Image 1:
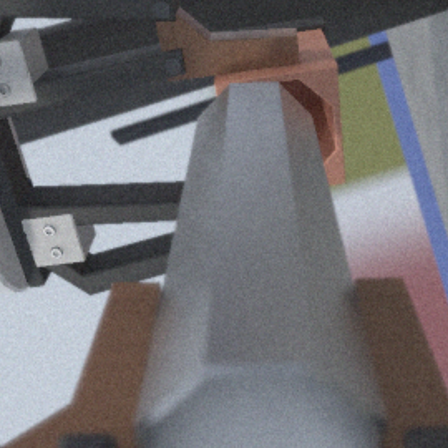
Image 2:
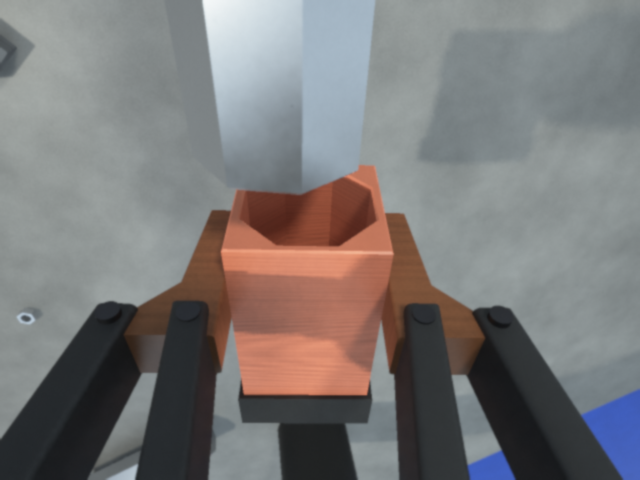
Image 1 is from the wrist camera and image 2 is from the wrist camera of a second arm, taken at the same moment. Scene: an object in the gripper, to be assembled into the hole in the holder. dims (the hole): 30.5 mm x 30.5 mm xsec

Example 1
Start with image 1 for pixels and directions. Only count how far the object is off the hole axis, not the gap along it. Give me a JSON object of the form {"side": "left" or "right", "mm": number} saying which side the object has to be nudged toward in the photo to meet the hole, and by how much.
{"side": "right", "mm": 8}
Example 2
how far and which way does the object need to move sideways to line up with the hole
8 mm right
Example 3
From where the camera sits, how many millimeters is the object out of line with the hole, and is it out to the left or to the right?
8 mm, to the left
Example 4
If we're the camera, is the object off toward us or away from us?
toward us
